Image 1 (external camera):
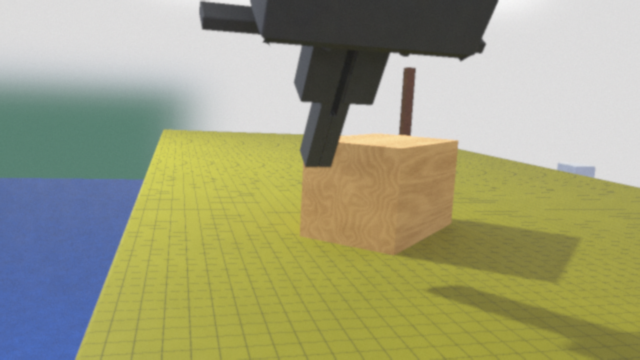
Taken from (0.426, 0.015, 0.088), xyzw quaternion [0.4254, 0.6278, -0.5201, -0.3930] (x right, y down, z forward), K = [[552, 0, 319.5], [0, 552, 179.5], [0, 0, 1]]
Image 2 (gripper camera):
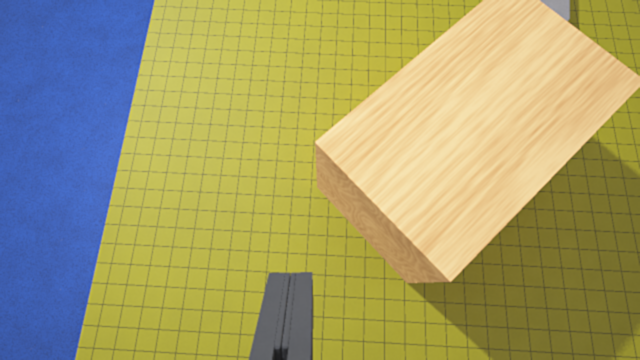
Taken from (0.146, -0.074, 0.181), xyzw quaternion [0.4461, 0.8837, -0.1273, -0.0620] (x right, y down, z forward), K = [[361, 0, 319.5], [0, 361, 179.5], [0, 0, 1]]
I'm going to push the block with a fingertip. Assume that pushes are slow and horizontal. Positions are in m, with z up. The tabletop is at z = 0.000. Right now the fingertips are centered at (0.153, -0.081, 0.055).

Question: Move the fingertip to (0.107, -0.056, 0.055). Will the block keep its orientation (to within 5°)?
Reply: No
